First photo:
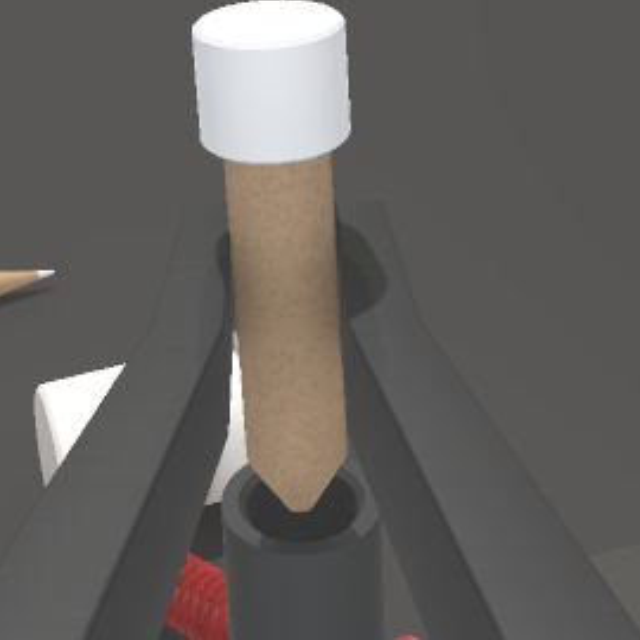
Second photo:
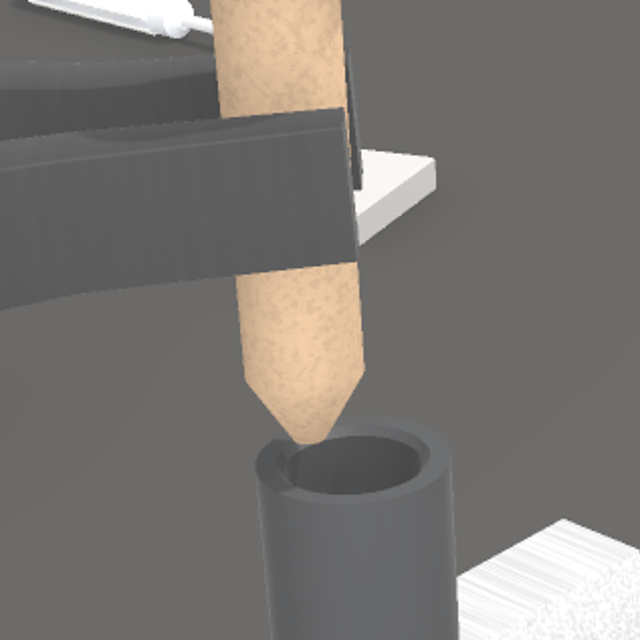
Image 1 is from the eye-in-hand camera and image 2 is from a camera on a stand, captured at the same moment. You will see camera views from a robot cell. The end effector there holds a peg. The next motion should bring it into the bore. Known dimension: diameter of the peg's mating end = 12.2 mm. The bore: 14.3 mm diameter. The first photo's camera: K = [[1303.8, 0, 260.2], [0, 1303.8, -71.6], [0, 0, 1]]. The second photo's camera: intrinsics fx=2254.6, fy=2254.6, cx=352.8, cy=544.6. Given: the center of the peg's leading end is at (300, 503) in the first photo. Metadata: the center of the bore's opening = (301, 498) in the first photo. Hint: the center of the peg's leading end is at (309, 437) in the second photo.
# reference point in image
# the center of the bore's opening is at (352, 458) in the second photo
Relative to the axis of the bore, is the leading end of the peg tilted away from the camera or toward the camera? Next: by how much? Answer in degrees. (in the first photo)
0°
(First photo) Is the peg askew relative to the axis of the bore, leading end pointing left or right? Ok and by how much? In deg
1° right
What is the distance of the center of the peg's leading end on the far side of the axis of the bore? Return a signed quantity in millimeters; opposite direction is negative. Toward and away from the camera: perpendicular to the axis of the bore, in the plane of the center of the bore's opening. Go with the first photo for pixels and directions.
-4.3
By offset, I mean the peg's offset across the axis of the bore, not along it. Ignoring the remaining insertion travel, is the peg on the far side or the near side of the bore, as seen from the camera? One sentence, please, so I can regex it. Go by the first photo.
It is on the near side.
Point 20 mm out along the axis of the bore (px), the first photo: (295, 356)
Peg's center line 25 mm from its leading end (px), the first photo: (287, 318)
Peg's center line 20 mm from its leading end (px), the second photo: (295, 254)
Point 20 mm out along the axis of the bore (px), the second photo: (340, 279)
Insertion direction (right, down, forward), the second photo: [0.06, 0.87, 0.48]
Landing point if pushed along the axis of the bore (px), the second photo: (311, 460)
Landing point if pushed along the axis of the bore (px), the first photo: (301, 521)
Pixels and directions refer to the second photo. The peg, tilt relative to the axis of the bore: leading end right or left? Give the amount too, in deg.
0°
